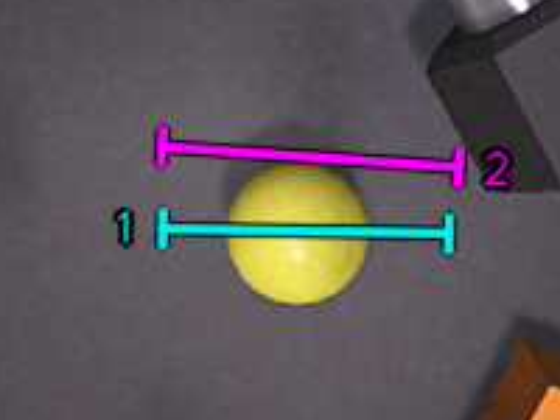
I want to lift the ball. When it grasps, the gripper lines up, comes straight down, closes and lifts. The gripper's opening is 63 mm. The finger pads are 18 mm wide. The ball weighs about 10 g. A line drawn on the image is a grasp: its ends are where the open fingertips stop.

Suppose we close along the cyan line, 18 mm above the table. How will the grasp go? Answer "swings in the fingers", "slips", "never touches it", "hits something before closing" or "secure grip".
secure grip
